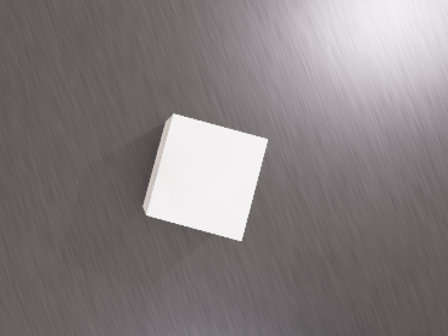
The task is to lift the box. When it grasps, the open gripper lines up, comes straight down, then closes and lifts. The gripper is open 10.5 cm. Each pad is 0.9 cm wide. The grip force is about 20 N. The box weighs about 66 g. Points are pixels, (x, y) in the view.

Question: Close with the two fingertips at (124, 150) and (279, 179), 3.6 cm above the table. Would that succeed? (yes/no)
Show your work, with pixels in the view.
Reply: Way in: clear.
The fingers overlap it by 3.5 cm from their tips.
Width at the pads: 5.9 cm
Once gripped, the pads press on it about 5° from head-on.
Weight: about 66 g
Center of mass: (199, 175), 0.8 cm horizontally from the middle of where it's gripped
The pads can hold that.
Answer: yes
